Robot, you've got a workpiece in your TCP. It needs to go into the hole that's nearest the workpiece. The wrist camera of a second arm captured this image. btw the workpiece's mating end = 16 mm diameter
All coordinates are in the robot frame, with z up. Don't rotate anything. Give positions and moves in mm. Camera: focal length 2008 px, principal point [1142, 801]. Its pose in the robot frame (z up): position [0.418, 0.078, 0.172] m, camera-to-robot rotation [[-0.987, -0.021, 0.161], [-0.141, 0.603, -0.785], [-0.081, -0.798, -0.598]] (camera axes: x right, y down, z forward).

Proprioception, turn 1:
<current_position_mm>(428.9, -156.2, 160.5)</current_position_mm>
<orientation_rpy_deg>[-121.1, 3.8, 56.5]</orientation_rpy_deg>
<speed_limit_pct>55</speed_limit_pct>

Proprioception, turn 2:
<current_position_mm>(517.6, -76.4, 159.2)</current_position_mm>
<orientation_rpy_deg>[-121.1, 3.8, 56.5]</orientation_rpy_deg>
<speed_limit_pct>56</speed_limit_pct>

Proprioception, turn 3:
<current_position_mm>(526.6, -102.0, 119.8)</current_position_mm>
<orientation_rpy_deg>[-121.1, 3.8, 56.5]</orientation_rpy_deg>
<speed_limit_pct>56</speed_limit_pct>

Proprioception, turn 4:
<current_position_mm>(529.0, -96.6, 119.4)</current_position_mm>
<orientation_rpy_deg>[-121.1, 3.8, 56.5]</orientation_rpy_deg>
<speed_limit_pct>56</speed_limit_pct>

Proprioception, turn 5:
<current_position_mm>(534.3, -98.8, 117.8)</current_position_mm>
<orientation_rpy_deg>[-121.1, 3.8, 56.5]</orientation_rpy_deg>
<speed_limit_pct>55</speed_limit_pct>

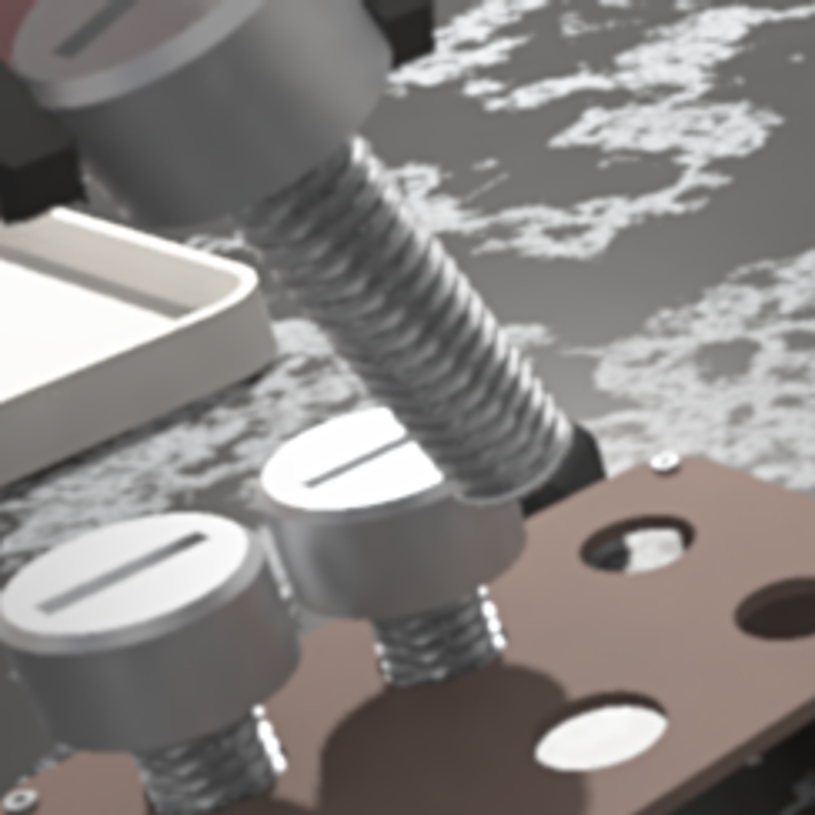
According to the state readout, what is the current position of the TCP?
(534.3, -98.8, 117.8)
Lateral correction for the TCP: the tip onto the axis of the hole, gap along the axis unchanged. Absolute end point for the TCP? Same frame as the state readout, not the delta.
(533.5, -98.7, 117.8)
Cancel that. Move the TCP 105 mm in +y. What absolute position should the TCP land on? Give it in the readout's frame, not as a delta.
(534.3, 6.2, 117.8)
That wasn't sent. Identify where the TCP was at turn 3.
(526.6, -102.0, 119.8)
